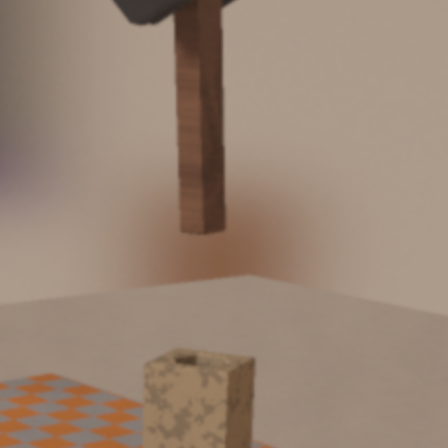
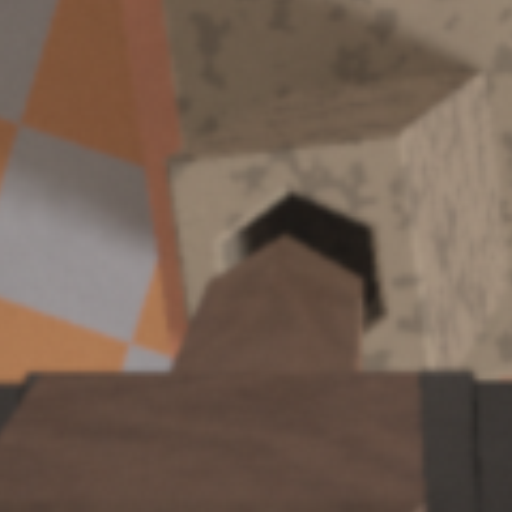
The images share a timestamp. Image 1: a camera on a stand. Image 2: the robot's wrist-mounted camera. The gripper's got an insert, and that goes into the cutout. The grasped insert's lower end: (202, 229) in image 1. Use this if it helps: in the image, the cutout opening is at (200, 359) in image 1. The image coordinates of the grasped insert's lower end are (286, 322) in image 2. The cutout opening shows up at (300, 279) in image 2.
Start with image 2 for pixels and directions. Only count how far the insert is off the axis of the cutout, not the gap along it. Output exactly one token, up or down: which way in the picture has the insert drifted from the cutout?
up

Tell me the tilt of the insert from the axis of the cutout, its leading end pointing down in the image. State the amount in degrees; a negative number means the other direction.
0

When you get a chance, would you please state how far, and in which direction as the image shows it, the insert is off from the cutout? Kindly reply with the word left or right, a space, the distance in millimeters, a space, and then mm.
right 3 mm

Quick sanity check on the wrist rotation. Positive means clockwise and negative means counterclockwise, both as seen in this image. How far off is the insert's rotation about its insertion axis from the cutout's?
7°

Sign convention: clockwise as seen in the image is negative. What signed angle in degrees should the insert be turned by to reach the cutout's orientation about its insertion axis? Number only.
7

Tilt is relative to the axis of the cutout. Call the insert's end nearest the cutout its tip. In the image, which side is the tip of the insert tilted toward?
Left

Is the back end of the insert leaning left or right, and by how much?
Right, 7°
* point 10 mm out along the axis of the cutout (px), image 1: (202, 309)
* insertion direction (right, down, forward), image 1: [-0.04, 0.96, 0.29]
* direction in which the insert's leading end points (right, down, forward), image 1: [0.02, 0.92, 0.40]
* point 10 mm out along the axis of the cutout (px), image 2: (274, 302)
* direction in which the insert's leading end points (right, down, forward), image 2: [0.02, -0.15, 0.99]
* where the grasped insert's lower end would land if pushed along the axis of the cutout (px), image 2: (353, 259)
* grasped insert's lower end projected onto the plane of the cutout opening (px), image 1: (198, 364)

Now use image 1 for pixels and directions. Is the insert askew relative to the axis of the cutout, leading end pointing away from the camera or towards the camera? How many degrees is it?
away, 7°

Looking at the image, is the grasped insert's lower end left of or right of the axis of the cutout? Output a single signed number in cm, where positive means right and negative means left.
0.0

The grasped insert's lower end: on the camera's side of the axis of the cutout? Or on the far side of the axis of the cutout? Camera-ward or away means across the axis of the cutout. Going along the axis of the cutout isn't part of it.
camera's side
